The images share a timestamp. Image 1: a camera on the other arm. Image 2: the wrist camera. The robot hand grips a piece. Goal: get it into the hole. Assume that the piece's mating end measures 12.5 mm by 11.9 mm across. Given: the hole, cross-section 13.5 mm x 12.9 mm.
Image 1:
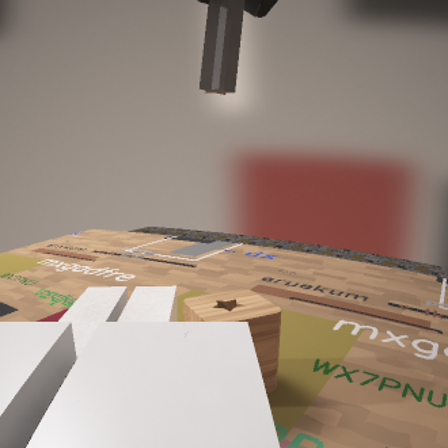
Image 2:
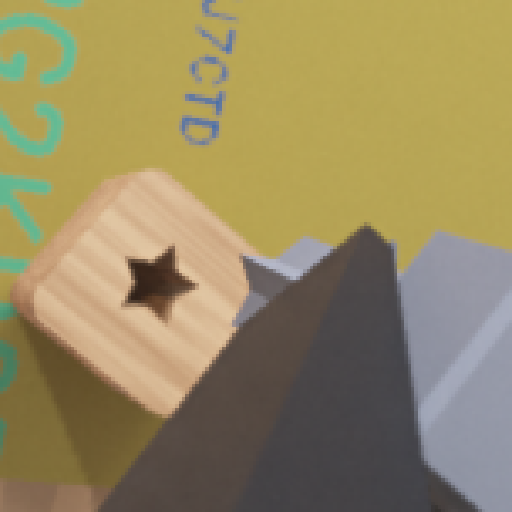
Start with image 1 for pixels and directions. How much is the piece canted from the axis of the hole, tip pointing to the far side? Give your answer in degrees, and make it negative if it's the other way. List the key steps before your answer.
Tip at [216, 91]
30 mm back along its center line: [224, 15]
If it were straight, that would be at [213, 16]
The difference has a component of 0.5 px to the near side
At about 0.96 px/mm, that's 0.5 / 0.96 = 0.5 mm
Its tail end leans asin(0.5 / 30) = 1° that way, so its tip points to the far side
So: 1
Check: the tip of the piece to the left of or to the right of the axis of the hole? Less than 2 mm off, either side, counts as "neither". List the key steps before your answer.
Tip at [216, 91], hole at [227, 304]
Gap along the axis ≈ 80.8 mm
Pushed straight in, it lands at [221, 306]
Its miss has a component of 6.3 px left
Scale that way ≈ 2.55 px/mm
Offset = 6.3 / 2.55 = 2.5 mm
So: left
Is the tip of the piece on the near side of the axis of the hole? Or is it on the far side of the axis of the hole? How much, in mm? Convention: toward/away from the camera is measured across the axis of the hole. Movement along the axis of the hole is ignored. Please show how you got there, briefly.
Tip at [216, 91], hole at [227, 304]
Gap along the axis ≈ 80.8 mm
Pushed straight in, it lands at [221, 306]
Its miss has a component of 1.2 px to the near side
Scale that way ≈ 0.92 px/mm
Offset = 1.2 / 0.92 = 1.3 mm
So: 1.3 mm to the near side
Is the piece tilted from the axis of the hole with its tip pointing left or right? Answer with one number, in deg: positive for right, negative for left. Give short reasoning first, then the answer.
Tip at [216, 91]
30 mm back along its center line: [224, 15]
If it were straight, that would be at [213, 16]
The difference has a component of 10.8 px right
At about 2.85 px/mm, that's 10.8 / 2.85 = 3.8 mm
Its tail end leans asin(3.8 / 30) = 7° that way, so its tip points left
So: -7
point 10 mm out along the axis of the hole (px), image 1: [227, 280]
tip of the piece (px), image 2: [281, 291]
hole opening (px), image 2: [157, 284]
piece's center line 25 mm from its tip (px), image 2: [363, 333]
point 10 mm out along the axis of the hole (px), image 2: [170, 286]
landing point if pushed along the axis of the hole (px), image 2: [143, 274]
